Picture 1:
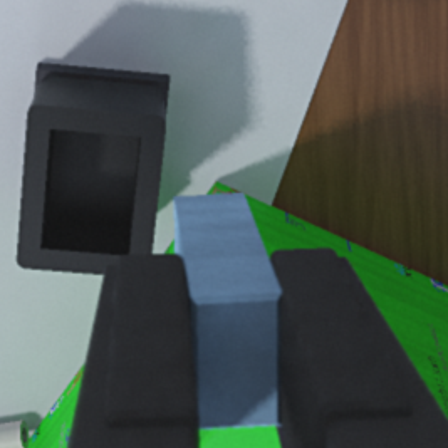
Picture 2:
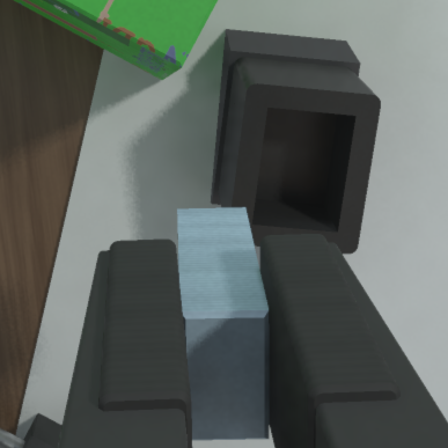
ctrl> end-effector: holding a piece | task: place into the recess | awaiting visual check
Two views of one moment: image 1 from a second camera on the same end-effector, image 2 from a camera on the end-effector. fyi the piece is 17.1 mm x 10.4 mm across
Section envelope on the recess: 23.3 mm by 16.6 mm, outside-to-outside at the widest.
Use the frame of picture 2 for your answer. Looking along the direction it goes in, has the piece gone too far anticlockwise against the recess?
Yes

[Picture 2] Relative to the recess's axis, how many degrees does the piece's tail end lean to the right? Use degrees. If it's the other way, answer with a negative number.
-1

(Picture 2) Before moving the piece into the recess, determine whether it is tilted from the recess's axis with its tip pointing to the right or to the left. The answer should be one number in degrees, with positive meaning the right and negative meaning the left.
1

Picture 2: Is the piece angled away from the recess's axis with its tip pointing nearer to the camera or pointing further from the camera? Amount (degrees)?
Further, 1°
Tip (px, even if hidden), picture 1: (209, 246)
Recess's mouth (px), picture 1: (90, 193)
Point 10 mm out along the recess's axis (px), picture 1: (87, 215)
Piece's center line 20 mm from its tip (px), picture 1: (225, 313)
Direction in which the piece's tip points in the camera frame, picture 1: [-0.06, -0.21, 0.98]
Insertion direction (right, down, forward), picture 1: [-0.03, -0.21, 0.98]
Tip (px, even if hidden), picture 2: (212, 258)
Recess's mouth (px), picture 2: (303, 170)
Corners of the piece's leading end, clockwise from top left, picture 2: (181, 210), (241, 209), (242, 305), (183, 306)
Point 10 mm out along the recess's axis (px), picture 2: (313, 191)
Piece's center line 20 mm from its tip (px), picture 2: (219, 327)
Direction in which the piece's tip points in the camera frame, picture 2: [0.01, -0.20, 0.98]
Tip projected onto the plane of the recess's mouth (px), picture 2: (199, 186)
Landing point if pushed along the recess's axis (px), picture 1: (196, 177)

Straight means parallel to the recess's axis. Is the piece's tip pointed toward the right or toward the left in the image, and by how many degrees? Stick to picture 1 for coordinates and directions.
Toward the left, 2°
